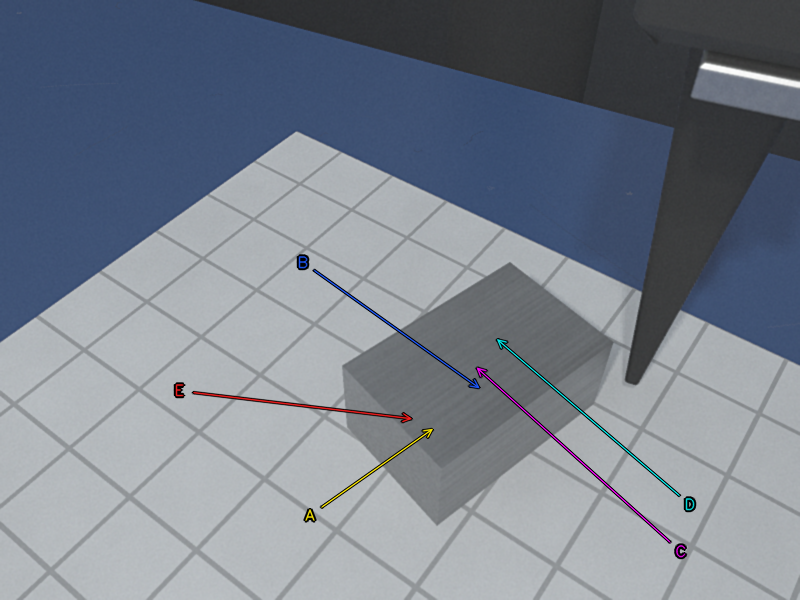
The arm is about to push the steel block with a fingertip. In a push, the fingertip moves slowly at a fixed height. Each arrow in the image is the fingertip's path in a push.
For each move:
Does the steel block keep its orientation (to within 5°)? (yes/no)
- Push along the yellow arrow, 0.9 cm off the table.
yes
